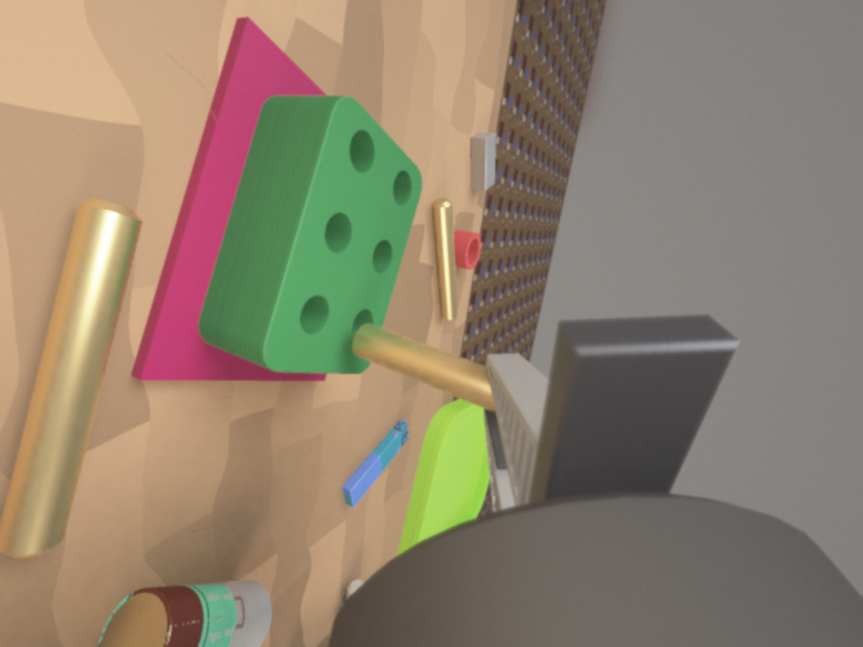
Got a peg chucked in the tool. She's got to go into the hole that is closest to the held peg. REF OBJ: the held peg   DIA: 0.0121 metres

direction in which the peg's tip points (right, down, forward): [-0.87, -0.30, 0.39]
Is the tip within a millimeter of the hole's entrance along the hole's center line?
no
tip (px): (358, 337)
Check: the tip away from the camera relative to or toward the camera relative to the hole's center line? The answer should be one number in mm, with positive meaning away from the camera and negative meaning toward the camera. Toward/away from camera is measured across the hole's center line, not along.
-5
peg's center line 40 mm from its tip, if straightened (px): (461, 371)
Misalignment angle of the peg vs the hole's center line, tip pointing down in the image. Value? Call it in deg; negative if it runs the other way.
-3
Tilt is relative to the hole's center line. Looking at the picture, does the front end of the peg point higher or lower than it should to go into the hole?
higher
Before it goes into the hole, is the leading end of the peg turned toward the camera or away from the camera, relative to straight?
toward
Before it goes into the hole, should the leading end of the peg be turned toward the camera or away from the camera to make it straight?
away
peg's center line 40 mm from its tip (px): (461, 377)
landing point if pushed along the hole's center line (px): (350, 335)
